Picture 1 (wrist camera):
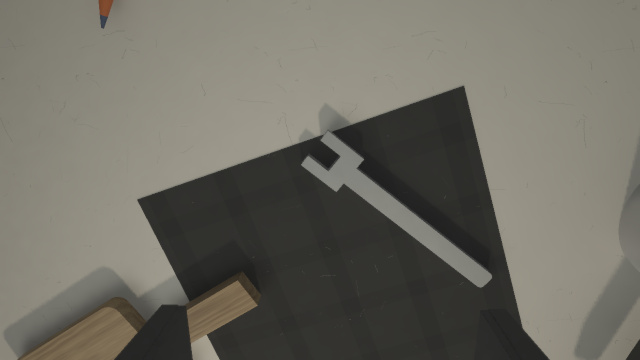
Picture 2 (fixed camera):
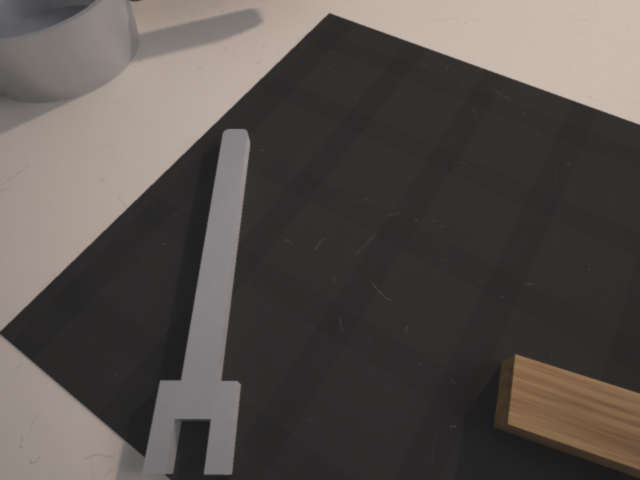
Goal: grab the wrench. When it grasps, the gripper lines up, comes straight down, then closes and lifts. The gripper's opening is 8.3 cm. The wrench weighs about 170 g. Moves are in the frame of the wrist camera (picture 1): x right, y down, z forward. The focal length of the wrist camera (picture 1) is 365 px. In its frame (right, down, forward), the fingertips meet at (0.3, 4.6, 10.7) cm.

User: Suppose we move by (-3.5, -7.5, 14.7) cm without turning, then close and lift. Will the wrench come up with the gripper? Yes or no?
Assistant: No
